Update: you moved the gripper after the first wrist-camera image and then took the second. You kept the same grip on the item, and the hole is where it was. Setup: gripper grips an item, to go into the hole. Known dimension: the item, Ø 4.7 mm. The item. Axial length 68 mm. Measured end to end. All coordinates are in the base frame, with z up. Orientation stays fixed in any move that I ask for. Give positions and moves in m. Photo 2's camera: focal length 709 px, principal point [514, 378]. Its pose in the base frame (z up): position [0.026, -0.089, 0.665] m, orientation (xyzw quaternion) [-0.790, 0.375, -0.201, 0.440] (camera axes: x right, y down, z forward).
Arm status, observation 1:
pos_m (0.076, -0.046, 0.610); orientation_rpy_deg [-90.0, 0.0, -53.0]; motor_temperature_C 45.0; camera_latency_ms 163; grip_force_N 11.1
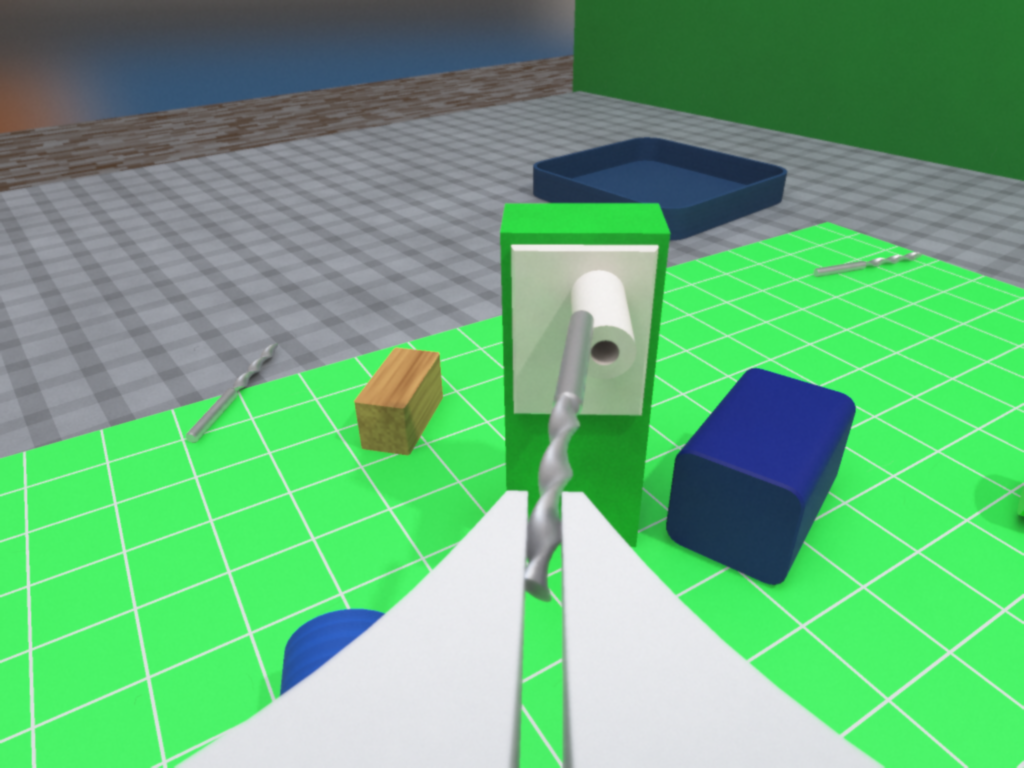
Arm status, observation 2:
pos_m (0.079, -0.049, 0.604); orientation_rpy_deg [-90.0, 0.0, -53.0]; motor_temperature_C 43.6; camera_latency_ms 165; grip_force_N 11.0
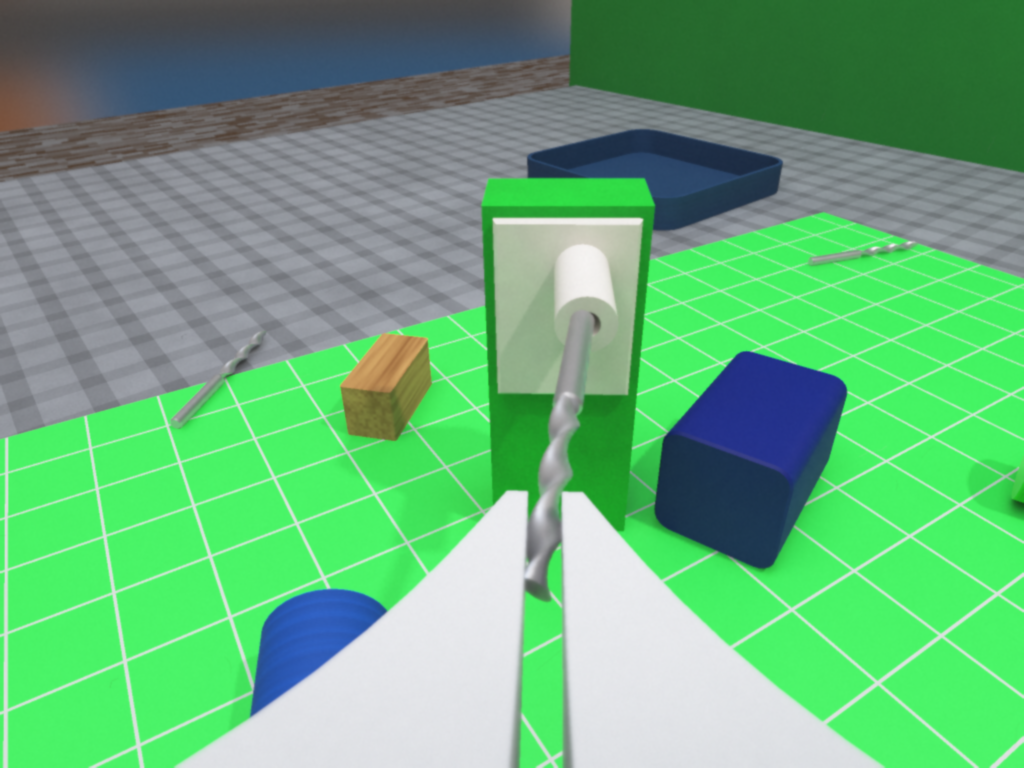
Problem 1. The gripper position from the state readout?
(0.079, -0.049, 0.604)

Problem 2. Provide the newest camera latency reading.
165 ms

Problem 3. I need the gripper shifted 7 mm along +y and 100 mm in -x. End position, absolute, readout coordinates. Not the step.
(-0.021, -0.042, 0.604)

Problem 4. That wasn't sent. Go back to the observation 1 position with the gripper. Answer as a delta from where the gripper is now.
(-0.003, 0.003, 0.006)
